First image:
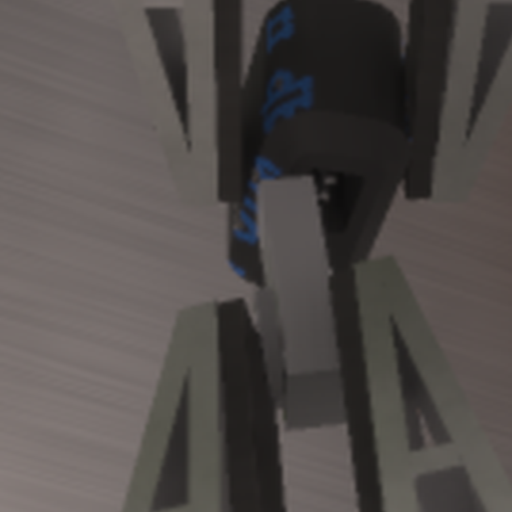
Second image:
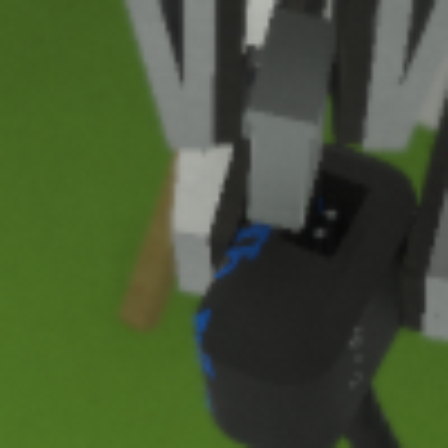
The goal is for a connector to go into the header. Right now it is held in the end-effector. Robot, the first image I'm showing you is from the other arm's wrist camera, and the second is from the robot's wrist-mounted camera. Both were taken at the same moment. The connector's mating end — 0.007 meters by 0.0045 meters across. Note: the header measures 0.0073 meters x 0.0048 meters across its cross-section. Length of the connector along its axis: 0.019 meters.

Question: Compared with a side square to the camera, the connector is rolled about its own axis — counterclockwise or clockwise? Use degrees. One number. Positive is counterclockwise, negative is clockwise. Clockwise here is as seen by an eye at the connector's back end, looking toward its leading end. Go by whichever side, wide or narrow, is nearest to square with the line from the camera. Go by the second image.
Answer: -8
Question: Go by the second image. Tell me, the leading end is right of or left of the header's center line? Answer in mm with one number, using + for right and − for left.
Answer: -3
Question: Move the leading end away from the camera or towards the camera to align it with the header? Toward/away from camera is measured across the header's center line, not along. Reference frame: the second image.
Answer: Towards
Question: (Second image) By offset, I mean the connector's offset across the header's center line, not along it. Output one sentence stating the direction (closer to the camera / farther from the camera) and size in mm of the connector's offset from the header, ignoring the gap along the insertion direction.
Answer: The connector is 2 mm farther from the camera.
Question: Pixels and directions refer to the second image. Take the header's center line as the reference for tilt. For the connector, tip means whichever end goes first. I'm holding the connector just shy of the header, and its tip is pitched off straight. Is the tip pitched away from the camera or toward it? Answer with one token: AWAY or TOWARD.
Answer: AWAY
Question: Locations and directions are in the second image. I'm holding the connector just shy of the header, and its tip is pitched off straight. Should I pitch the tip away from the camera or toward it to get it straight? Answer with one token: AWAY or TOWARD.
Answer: TOWARD
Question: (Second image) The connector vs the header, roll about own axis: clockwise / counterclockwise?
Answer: Counterclockwise
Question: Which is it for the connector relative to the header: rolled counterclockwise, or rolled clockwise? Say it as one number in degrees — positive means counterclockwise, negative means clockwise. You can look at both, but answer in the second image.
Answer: 13
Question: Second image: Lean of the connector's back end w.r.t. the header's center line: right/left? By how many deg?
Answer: Right, 5°
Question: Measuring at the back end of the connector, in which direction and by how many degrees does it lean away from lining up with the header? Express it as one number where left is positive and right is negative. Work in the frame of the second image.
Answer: -5°
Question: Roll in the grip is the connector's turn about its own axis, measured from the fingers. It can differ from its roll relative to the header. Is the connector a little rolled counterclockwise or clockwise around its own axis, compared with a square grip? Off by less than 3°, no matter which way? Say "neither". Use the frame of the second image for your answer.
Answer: Clockwise
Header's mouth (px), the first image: (327, 202)
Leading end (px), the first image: (284, 202)
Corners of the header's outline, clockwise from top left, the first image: (310, 167), (367, 176), (343, 234), (288, 226)
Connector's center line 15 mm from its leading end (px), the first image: (310, 357)
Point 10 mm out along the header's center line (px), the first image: (331, 297)
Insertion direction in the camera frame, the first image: [0.00, -0.85, 0.53]
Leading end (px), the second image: (283, 188)
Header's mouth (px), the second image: (324, 213)
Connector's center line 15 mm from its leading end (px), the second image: (292, 93)
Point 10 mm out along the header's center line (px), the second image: (320, 140)
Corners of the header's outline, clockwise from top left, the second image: (317, 167), (371, 188), (332, 259), (277, 238)
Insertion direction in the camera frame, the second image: [0.07, 0.44, 0.90]
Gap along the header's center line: 1 mm
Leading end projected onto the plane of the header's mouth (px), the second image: (283, 194)
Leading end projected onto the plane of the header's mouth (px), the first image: (284, 193)
